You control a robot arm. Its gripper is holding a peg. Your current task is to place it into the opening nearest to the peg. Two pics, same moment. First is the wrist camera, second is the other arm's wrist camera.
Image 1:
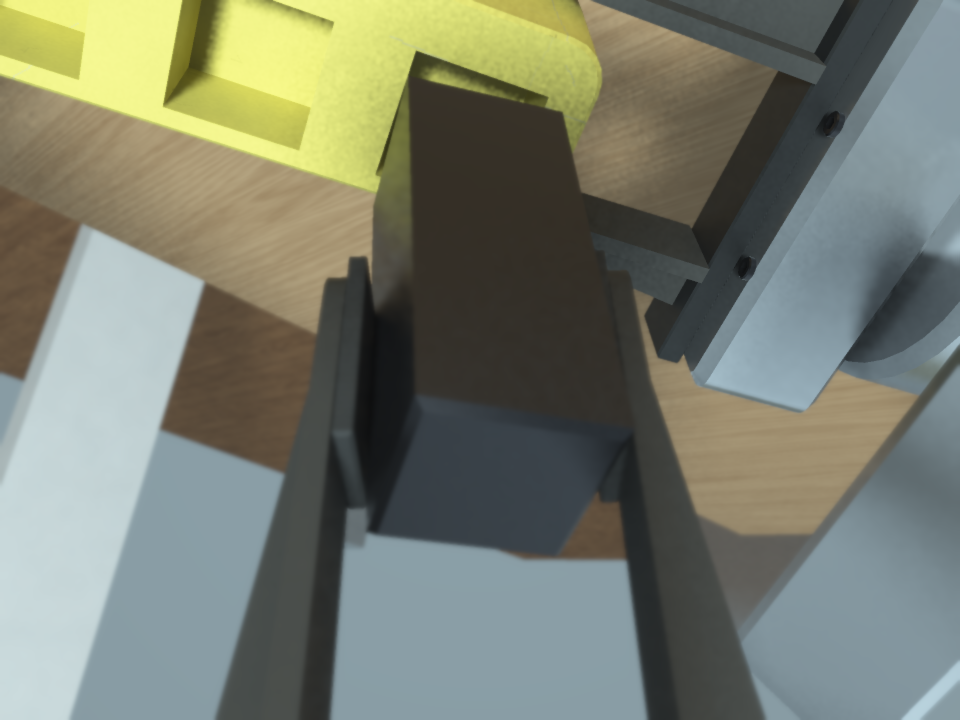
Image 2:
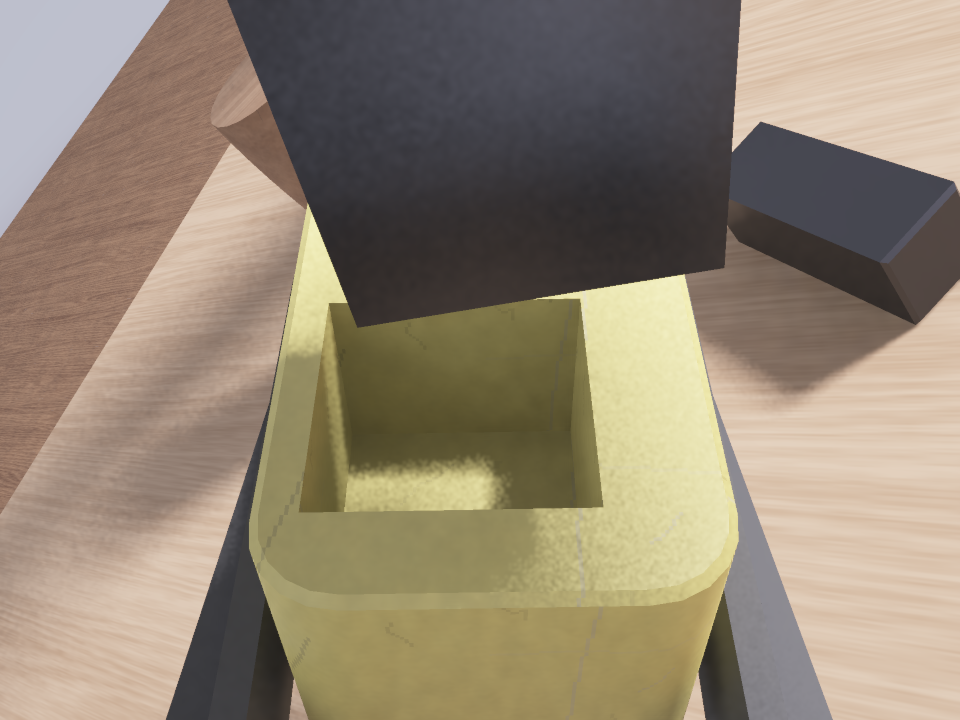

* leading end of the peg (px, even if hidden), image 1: (464, 156)
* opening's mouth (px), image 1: (460, 136)
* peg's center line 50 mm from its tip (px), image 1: (486, 392)
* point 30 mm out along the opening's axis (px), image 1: (459, 216)
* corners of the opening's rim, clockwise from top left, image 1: (415, 50), (549, 97), (499, 214), (375, 175)
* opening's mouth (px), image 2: (452, 395)
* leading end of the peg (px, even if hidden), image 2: (520, 185)
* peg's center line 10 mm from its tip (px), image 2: (502, 70)
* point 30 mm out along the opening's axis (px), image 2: (434, 90)
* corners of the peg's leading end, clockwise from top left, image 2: (372, 117), (642, 69), (703, 269), (377, 323)
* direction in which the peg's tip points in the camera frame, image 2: [0.15, 0.60, 0.78]
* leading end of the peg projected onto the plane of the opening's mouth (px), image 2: (518, 383)
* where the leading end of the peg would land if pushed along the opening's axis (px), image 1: (464, 105)

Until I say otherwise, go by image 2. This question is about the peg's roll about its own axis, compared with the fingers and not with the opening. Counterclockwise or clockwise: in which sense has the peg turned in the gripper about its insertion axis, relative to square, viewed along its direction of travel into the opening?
Clockwise

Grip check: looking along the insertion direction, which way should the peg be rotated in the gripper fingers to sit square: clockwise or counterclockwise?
Counterclockwise

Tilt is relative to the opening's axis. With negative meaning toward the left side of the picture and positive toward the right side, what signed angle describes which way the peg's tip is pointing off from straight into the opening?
+7.7°

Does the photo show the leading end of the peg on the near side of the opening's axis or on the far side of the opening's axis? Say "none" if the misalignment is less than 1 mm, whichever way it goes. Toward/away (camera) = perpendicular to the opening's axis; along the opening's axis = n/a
far side

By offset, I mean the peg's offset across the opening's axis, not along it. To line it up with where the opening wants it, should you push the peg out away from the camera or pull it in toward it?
Pull in

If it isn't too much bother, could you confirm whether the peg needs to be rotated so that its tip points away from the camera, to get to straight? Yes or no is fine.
No

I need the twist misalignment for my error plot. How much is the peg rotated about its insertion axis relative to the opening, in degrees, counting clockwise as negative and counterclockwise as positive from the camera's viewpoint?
3.8°

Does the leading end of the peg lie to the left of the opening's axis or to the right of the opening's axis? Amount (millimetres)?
right, 6 mm

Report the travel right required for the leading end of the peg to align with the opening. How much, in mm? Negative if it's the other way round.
-6

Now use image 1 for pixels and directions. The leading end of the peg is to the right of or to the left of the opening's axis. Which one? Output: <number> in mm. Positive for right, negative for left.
1

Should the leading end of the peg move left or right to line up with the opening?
left
